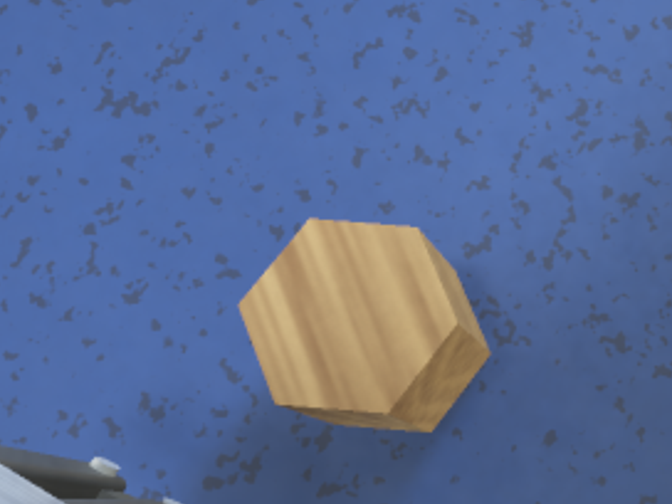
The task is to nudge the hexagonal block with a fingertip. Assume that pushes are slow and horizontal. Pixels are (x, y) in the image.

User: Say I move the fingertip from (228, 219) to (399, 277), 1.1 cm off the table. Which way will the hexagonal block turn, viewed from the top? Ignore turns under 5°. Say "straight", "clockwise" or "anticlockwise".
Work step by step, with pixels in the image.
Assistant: In the image, it goes mostly right.
The center of mass is at (373, 331). Projected to the push's height, it's at (382, 336).
The push's line passes above the center of mass.
Pushing right, above the center of mass, turns it clockwise.
Answer: clockwise
